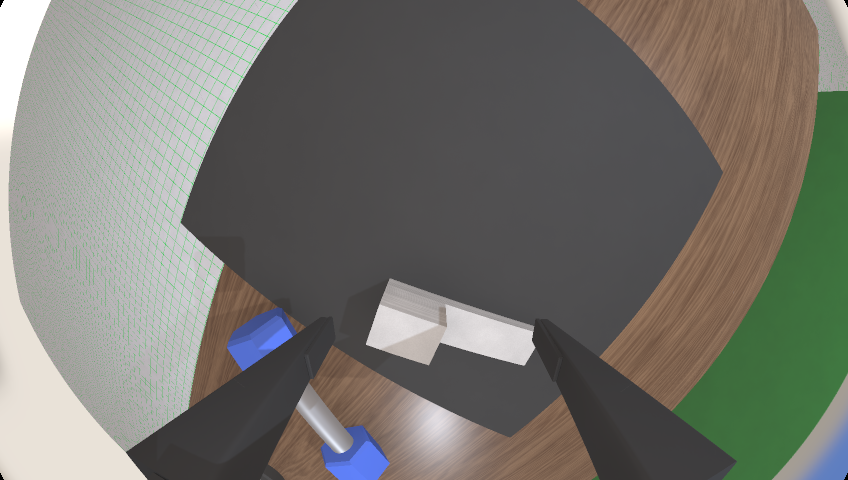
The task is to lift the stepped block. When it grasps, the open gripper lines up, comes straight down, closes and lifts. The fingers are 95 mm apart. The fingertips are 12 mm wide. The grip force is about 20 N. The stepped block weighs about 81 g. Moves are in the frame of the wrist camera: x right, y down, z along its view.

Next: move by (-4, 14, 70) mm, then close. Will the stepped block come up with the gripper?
Yes.

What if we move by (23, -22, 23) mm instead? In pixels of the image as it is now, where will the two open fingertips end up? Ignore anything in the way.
(386, 277) and (558, 276)

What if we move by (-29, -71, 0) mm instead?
(279, 182) and (475, 177)

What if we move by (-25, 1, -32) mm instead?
(256, 345) and (499, 359)

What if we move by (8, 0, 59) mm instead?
(371, 303) and (514, 303)

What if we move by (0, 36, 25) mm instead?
(350, 373) and (513, 375)

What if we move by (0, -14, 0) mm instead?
(333, 299) and (535, 301)

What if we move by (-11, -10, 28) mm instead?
(329, 297) and (499, 299)

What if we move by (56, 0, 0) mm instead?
(451, 330) and (624, 319)
